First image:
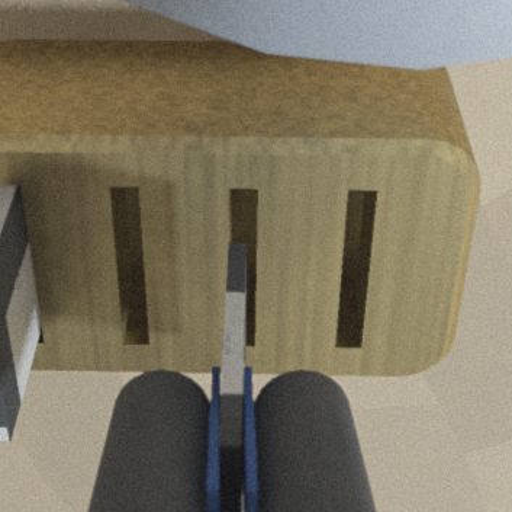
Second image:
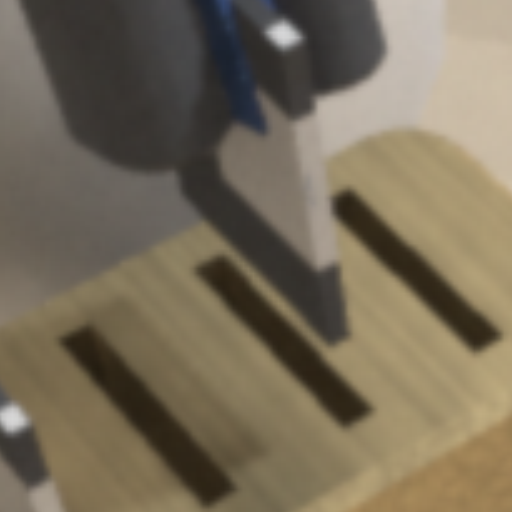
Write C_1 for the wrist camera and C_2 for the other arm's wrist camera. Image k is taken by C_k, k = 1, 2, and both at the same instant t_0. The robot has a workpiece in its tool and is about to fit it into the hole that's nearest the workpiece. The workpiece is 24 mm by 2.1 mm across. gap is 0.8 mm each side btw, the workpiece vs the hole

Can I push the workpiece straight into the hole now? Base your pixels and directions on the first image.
Yes. It's lined up and straight, so guide it straight in.
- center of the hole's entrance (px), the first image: (242, 272)
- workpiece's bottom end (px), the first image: (237, 322)
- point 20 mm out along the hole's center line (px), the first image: (239, 378)
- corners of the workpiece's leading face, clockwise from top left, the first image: (228, 241), (246, 241), (245, 393), (229, 393)
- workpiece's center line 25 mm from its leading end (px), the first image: (232, 477)
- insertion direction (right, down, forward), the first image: [0.03, -0.62, 0.78]
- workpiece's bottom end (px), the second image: (264, 266)
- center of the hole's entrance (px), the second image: (281, 338)
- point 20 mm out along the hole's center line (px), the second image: (250, 175)
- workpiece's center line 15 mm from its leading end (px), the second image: (239, 135)
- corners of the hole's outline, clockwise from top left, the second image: (190, 269), (223, 252), (376, 411), (343, 430)
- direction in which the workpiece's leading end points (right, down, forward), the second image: [0.00, 0.57, 0.82]
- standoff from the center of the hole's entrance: 9.7 mm
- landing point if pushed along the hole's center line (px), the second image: (278, 342)
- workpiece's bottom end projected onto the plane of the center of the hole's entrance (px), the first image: (239, 273)
